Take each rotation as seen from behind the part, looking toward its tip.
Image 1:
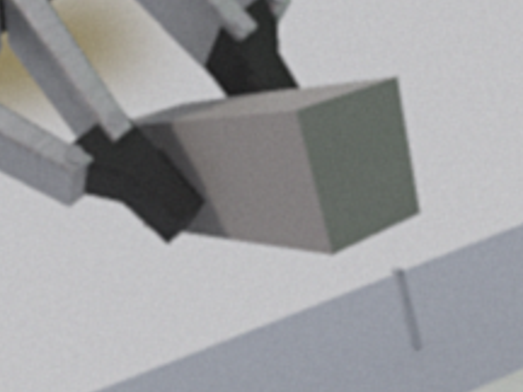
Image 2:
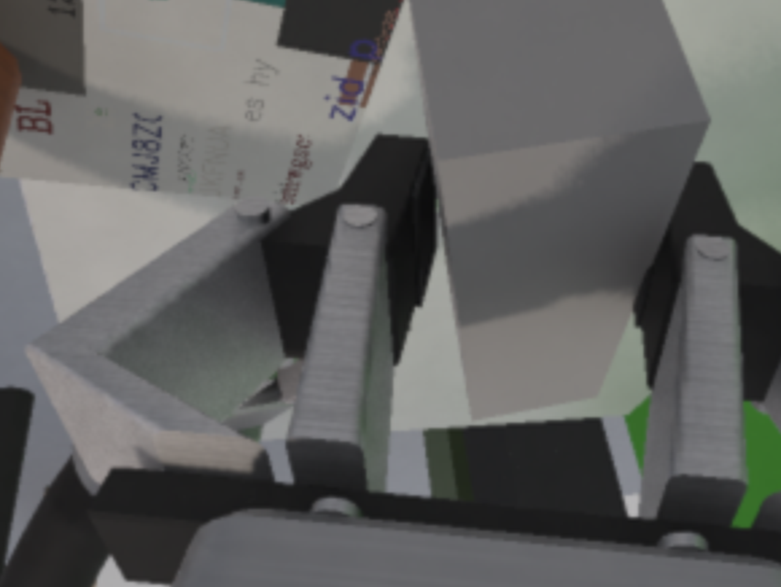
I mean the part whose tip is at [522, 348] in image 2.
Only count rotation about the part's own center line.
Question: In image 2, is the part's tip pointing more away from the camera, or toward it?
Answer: away
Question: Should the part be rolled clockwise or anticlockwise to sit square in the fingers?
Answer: clockwise
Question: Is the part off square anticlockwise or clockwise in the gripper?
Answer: anticlockwise
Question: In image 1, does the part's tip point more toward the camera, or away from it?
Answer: toward
